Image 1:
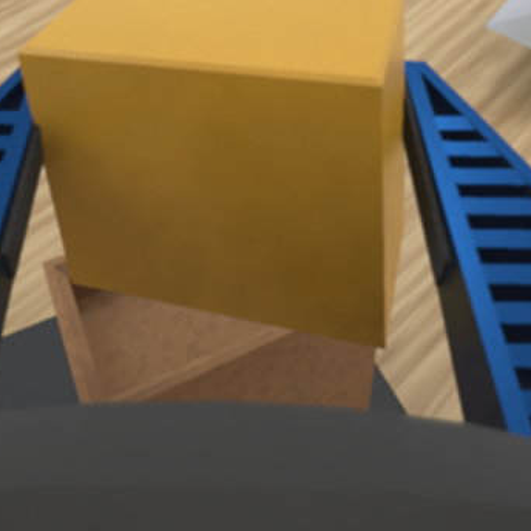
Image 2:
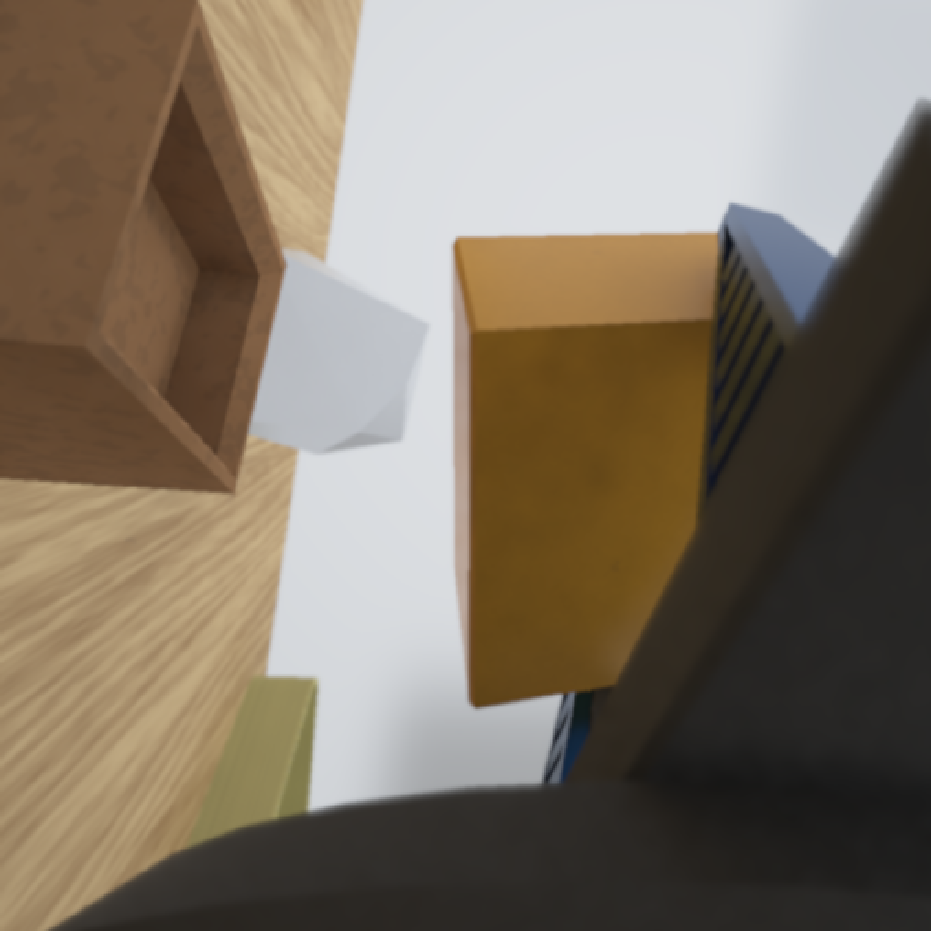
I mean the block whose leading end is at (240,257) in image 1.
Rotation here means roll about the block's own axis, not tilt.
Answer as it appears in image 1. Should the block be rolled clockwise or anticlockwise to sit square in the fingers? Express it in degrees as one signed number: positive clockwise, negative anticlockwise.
-18
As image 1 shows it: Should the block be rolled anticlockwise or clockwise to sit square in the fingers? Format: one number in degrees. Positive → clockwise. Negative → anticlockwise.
-18
